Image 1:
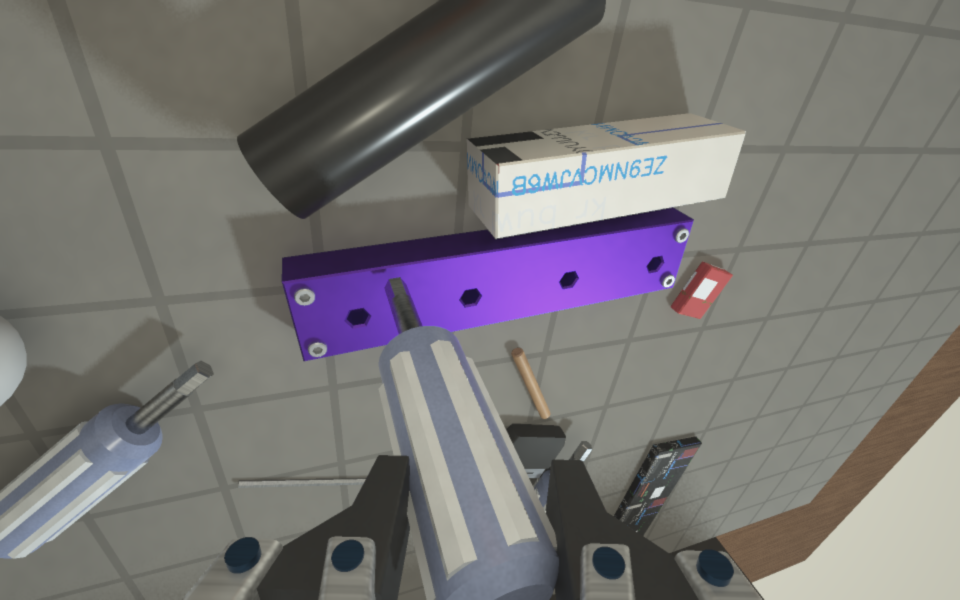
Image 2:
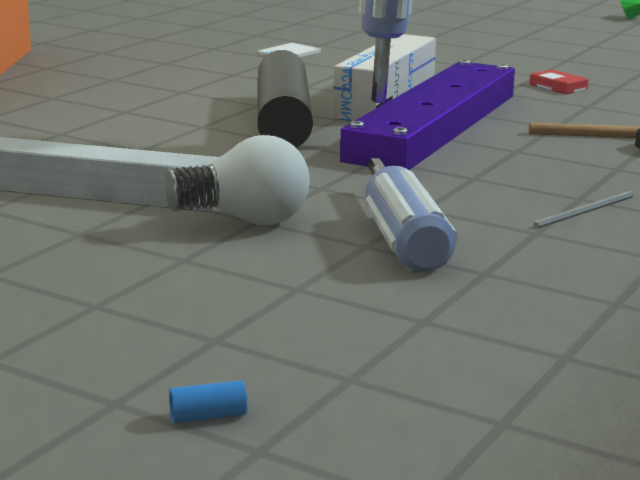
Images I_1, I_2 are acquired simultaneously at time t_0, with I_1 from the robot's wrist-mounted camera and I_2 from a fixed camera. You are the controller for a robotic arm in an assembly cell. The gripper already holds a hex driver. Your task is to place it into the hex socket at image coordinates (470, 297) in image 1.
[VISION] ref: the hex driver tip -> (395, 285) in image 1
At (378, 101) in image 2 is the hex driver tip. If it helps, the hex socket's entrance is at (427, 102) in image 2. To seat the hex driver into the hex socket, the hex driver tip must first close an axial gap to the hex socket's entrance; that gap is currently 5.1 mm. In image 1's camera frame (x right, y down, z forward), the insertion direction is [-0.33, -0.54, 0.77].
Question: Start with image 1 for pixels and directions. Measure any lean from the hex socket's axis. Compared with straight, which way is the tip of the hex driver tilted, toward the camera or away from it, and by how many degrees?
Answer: Toward the camera, 2°
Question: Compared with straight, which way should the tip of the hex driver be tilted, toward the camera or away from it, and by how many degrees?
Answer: Away from the camera, 2°
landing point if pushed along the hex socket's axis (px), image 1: (392, 277)
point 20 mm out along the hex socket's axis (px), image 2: (428, 62)
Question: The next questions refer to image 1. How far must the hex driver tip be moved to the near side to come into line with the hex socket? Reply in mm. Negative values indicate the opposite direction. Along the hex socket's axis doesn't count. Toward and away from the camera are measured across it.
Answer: -21.8
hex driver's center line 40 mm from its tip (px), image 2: (384, 16)
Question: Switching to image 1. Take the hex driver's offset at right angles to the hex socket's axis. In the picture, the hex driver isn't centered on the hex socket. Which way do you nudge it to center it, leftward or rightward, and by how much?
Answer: Rightward, 21.0 mm
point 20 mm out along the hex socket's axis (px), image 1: (490, 331)
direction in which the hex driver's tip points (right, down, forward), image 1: [-0.33, -0.57, 0.75]
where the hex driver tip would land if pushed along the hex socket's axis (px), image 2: (378, 112)
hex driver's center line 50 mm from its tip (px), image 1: (436, 402)
